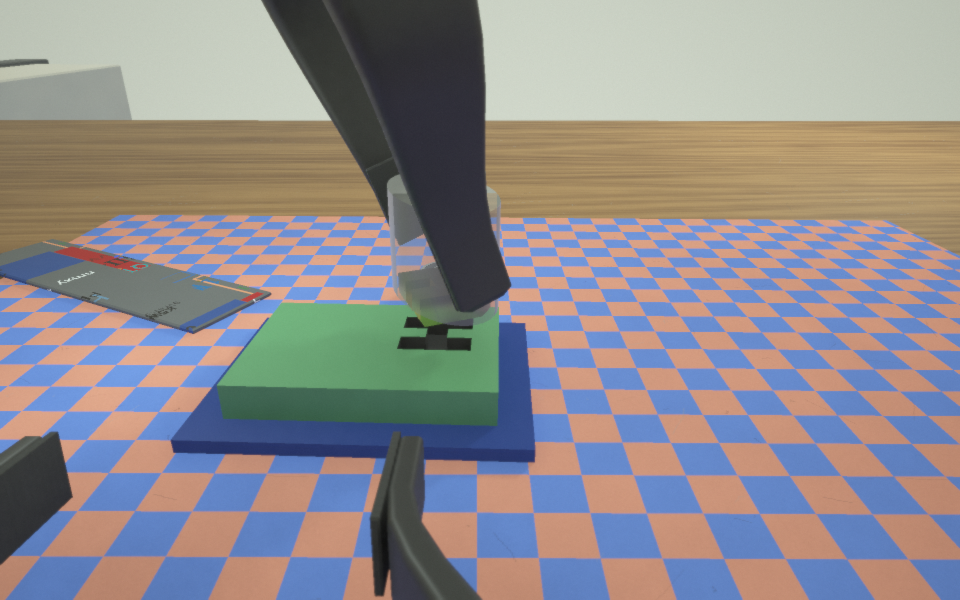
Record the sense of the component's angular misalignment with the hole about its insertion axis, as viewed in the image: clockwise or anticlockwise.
anticlockwise
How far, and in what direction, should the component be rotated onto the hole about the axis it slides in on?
25 degrees clockwise
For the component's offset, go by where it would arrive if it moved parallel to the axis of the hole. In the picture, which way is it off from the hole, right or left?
right
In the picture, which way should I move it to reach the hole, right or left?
left
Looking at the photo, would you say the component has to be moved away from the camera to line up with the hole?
Yes
